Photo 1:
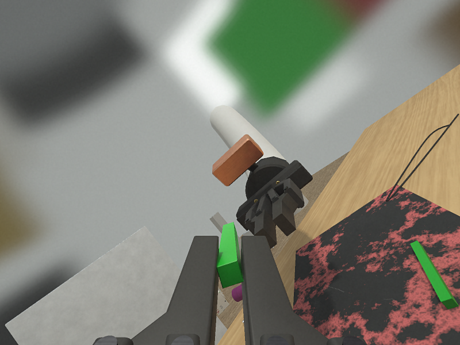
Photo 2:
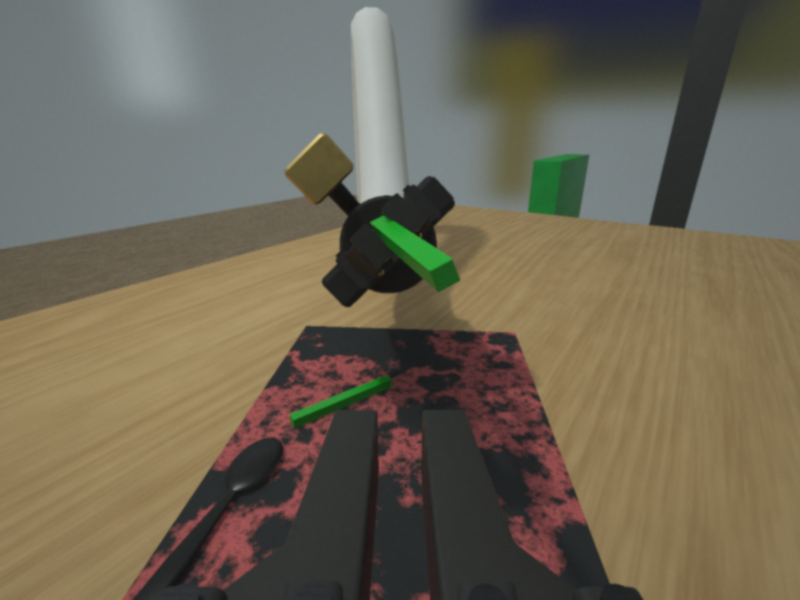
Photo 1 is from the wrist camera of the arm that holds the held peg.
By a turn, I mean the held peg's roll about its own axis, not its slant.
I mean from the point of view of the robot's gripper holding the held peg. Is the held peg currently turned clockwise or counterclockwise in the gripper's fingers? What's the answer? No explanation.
Counterclockwise
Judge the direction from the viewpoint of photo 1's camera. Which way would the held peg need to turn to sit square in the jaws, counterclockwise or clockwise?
Clockwise
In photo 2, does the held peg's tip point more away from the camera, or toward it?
Toward
